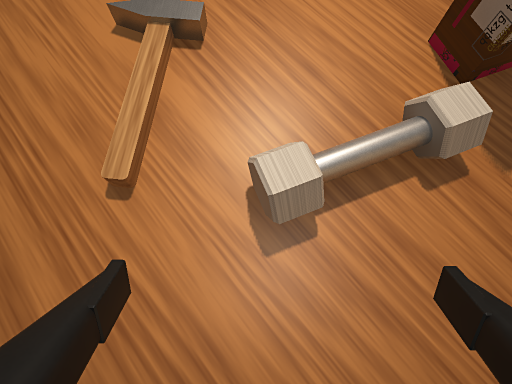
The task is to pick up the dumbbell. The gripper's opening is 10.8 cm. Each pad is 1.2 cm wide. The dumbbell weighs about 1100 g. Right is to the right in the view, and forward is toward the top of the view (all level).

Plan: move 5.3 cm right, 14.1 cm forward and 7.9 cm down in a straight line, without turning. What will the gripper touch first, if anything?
Nothing
